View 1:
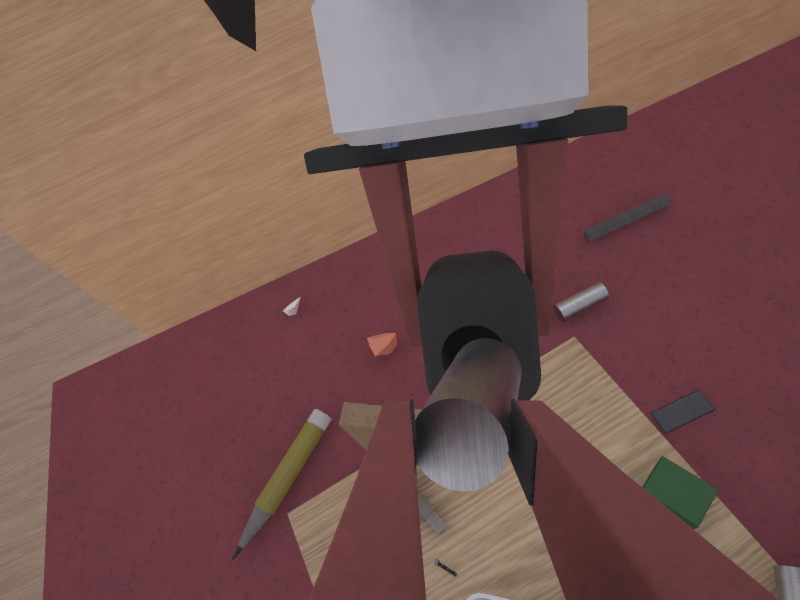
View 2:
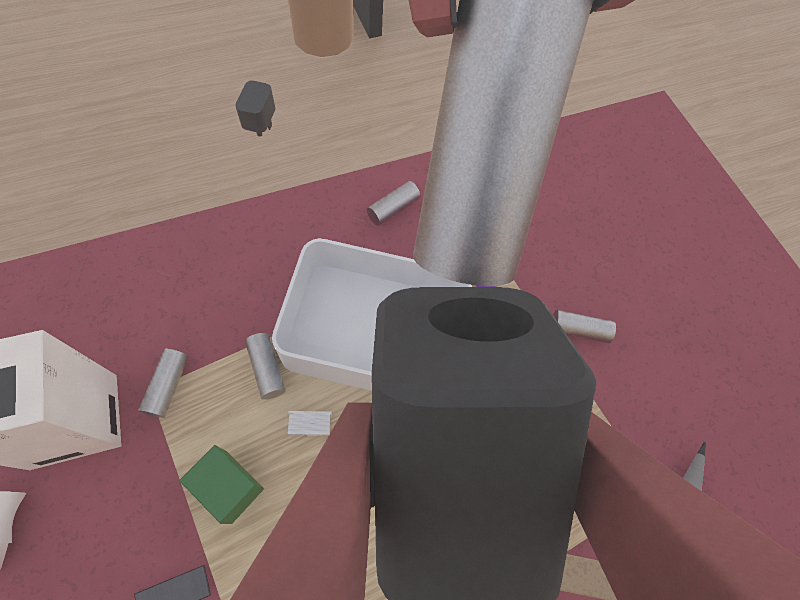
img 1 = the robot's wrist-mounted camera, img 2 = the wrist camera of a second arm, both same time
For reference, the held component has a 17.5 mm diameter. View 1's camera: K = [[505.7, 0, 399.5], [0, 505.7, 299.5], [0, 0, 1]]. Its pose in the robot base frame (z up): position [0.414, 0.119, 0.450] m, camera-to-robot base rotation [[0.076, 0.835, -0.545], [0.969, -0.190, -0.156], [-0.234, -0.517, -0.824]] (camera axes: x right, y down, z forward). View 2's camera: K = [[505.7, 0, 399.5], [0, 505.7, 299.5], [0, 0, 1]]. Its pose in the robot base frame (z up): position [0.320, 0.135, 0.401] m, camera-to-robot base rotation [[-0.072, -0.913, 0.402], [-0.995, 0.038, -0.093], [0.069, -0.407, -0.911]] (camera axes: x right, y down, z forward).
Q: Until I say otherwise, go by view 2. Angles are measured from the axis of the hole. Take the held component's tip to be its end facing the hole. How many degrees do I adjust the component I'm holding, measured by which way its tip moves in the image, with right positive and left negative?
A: 9°

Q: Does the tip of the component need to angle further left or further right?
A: Further right

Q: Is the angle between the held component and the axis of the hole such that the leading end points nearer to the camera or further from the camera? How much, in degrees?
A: 1° further

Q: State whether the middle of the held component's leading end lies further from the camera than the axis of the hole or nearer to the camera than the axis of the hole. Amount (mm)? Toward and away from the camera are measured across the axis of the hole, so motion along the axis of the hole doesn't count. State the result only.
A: 1 mm further
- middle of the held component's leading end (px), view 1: [486, 370]
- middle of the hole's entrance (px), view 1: [473, 356]
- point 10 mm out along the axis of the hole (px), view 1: [474, 368]
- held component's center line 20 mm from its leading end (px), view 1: [476, 397]
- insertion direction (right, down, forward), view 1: [0.12, -0.20, 0.97]
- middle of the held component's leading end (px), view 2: [464, 263]
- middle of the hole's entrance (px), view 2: [480, 317]
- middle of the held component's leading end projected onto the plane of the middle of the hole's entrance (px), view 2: [461, 314]
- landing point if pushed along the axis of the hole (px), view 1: [485, 359]

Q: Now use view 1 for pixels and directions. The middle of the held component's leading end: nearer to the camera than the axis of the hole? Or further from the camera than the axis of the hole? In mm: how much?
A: 1 mm further

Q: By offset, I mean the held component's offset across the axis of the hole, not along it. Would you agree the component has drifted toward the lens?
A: No
